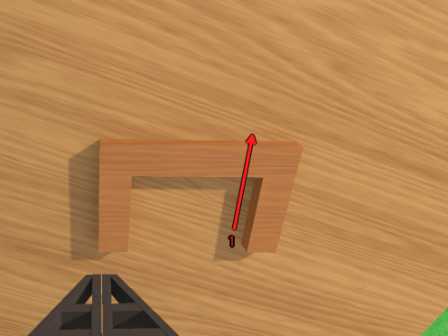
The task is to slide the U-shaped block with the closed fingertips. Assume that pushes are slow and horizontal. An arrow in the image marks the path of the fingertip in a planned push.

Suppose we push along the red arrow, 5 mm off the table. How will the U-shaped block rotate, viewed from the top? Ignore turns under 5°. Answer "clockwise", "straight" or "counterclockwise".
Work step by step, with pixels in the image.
The push goes from [234, 228] to [252, 135].
In the image, it goes mostly up.
The center of mass is at [194, 185].
The push's line passes right of the center of mass.
Pushing up, right of the center of mass, turns it counterclockwise.
Answer: counterclockwise
